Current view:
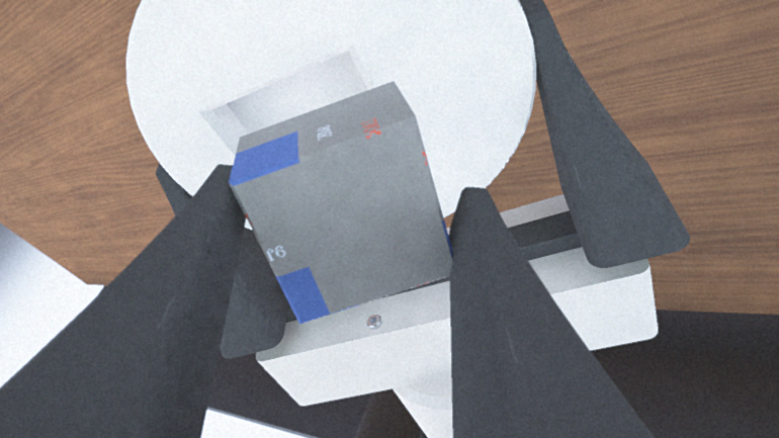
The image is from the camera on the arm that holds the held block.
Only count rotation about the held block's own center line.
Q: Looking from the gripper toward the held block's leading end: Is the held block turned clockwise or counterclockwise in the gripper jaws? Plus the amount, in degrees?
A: 23° counterclockwise

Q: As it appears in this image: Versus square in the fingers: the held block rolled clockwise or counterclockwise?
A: Counterclockwise

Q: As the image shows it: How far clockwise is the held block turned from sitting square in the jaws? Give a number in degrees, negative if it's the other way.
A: -23
